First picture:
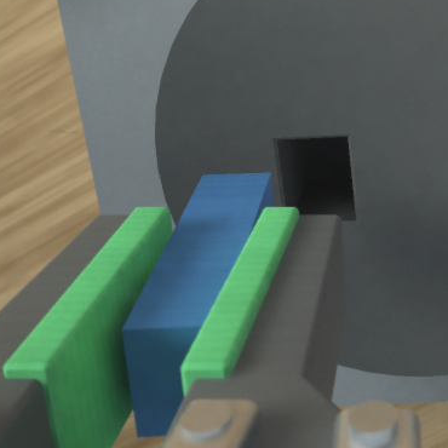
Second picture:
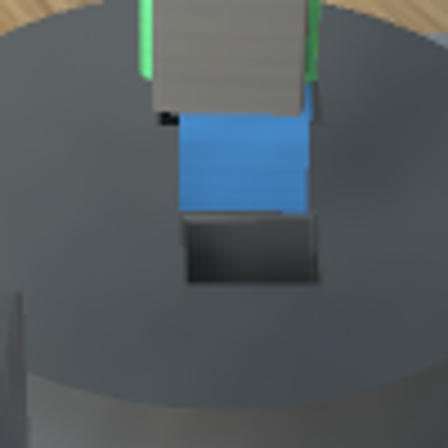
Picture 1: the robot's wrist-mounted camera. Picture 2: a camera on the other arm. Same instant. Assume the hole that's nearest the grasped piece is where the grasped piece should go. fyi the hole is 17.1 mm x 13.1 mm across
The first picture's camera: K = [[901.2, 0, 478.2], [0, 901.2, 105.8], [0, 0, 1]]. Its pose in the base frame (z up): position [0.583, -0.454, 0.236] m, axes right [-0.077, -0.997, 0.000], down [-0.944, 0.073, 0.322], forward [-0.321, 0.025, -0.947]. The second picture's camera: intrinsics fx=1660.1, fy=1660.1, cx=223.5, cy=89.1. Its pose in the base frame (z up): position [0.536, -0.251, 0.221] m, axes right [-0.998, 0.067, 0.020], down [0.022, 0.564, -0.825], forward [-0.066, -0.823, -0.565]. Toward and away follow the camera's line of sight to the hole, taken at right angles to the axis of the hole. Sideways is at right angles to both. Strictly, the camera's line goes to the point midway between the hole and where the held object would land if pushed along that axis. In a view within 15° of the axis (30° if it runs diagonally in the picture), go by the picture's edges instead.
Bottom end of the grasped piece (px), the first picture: [240, 215]
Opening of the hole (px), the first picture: [316, 182]
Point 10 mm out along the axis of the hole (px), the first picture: [307, 204]
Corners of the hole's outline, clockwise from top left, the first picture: [276, 140], [347, 137], [355, 221], [287, 224]
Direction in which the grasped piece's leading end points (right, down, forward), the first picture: [-0.09, -0.32, 0.94]
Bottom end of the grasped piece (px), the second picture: [242, 185]
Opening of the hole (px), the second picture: [252, 248]
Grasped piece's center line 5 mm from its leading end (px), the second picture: [243, 150]
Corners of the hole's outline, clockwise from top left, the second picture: [186, 217], [312, 216], [321, 280], [188, 282]
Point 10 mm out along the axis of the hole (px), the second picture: [254, 188]
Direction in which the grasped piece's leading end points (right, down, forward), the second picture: [-0.02, 0.87, 0.49]
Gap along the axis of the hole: 18 mm
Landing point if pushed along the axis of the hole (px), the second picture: [238, 296]
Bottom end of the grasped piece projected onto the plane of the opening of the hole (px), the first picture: [264, 173]
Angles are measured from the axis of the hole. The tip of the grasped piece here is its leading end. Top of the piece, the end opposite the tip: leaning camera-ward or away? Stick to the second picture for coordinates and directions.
Away
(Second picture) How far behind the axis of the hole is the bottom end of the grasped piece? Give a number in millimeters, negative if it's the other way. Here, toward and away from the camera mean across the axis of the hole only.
-10
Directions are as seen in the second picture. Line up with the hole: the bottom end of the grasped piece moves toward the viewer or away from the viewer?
Away
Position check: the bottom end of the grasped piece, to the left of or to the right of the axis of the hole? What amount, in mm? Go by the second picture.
Left, 2 mm
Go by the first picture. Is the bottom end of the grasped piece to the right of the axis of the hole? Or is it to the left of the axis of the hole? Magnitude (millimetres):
Left, 9 mm
